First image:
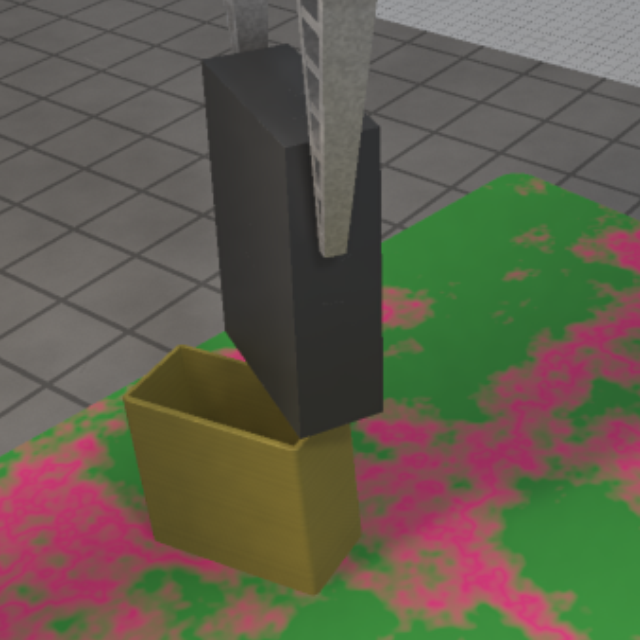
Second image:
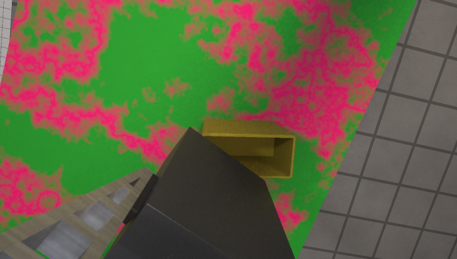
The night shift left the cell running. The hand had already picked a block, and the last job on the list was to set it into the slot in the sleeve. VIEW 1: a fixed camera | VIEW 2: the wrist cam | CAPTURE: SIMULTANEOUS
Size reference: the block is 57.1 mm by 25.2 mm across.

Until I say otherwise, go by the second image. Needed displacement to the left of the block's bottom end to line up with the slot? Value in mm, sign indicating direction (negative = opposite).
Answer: -22.2

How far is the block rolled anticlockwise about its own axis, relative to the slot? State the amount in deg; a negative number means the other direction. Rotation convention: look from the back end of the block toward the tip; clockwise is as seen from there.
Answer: -35

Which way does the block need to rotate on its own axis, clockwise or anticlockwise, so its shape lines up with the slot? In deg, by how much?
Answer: anticlockwise, 35°

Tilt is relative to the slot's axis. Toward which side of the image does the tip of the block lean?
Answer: Right

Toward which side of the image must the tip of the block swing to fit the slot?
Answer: Left

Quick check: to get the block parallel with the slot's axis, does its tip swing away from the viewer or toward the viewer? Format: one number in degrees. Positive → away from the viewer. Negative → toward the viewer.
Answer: 1

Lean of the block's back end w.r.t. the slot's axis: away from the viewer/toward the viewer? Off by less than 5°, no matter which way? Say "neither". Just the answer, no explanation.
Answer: neither

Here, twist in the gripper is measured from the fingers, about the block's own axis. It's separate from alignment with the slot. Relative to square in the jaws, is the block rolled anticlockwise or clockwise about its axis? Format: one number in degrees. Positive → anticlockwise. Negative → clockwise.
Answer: 6
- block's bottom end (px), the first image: (301, 370)
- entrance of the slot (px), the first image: (234, 393)
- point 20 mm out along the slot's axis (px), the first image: (225, 339)
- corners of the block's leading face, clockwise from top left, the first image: (225, 331), (301, 309), (383, 412), (300, 439)
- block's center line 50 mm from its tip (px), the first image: (293, 223)
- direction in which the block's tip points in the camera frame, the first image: [-0.04, 0.85, 0.53]
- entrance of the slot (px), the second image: (248, 156)
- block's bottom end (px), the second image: (215, 169)
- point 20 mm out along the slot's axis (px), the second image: (253, 166)
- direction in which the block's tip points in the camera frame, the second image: [-0.01, -0.23, 0.97]
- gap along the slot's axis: 11.6 mm
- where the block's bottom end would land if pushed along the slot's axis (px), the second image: (215, 163)
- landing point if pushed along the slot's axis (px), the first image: (305, 401)
